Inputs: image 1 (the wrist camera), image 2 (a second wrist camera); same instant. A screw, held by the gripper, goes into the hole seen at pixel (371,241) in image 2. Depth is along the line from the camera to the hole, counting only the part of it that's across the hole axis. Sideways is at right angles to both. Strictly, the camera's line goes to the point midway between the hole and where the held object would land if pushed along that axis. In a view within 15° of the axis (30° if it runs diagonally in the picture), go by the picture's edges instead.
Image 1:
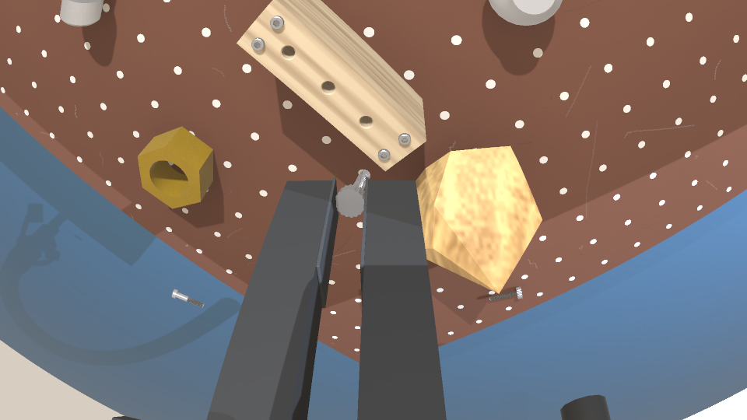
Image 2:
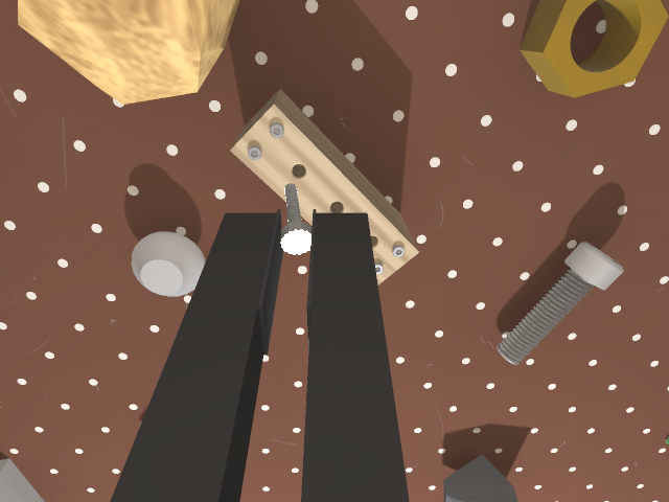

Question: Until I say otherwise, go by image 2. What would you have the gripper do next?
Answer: Swing the screw's rear end 3 degrees left and 17 degrees towards the camera, pivoting on its tip. Move the screw 20.0 mm right and 30.5 mm away from the camera. Then push it straight in.
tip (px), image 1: [365, 174]
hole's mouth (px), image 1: [288, 52]
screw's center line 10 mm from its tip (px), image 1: [358, 188]
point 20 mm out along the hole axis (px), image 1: [268, 78]
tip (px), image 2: [290, 187]
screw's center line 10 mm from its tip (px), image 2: [293, 213]
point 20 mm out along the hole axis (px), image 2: [381, 273]
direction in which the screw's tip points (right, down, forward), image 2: [-0.14, -0.69, 0.71]
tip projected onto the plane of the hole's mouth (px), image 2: [293, 160]
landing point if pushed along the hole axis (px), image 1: [371, 131]

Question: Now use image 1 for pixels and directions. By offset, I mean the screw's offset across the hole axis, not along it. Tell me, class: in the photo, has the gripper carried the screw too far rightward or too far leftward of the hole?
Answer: It has carried it too far rightward.

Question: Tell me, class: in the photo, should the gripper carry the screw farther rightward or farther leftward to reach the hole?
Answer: It should carry it farther leftward.
